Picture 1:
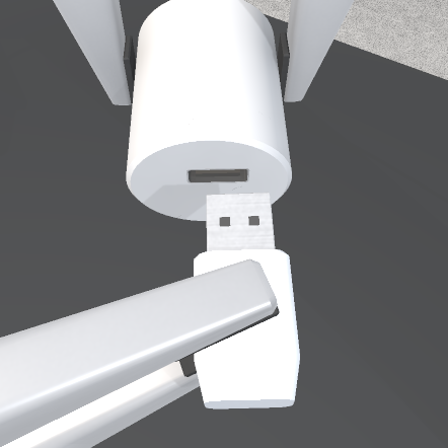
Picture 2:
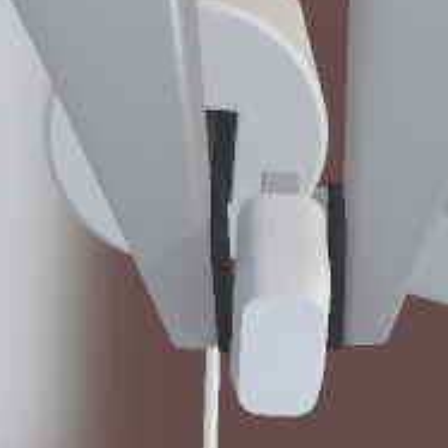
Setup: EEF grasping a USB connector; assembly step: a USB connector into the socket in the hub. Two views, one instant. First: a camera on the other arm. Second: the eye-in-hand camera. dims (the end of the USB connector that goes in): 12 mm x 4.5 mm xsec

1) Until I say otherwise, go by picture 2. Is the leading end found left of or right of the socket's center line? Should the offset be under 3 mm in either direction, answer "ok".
Right

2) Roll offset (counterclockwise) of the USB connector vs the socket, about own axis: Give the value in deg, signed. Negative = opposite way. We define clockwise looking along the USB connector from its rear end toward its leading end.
+2

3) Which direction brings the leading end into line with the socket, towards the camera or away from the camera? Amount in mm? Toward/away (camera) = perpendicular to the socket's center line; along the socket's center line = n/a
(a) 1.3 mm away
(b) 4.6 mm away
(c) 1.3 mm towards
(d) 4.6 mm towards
d

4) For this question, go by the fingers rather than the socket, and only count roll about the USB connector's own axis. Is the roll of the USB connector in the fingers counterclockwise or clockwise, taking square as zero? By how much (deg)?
Clockwise, 4°

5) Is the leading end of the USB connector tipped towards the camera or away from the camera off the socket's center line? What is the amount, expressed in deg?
0°
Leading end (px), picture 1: [237, 198]
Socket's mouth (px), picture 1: [218, 175]
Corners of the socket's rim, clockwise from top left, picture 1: [188, 170], [248, 169], [247, 181], [188, 182]
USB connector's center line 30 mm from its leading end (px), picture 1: [247, 371]
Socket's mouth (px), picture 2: [214, 157]
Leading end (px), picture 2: [277, 217]
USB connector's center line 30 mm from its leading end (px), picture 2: [279, 335]
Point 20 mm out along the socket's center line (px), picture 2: [215, 221]
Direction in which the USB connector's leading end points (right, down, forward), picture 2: [0.00, -0.47, 0.88]
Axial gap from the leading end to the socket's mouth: 9.7 mm
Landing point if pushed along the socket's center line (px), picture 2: [273, 186]
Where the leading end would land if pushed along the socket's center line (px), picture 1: [235, 155]

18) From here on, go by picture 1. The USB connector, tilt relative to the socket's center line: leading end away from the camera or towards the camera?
Towards

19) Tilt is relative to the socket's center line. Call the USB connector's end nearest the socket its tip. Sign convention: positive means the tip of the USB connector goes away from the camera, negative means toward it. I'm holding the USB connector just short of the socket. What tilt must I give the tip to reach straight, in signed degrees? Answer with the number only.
2
